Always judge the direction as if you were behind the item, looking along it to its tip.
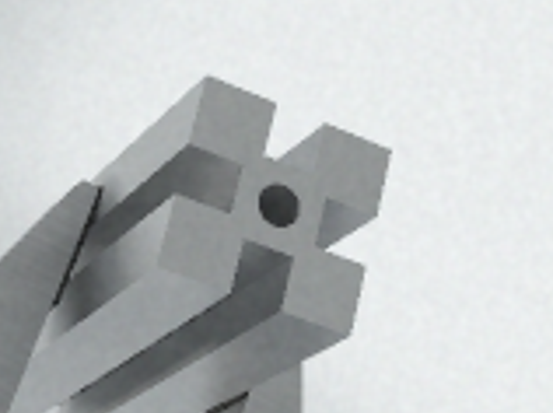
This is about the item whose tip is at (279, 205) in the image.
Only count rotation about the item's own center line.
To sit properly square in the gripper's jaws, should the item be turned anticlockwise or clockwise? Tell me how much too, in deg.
7 degrees anticlockwise

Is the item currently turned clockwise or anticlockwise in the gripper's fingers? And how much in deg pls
7 degrees clockwise
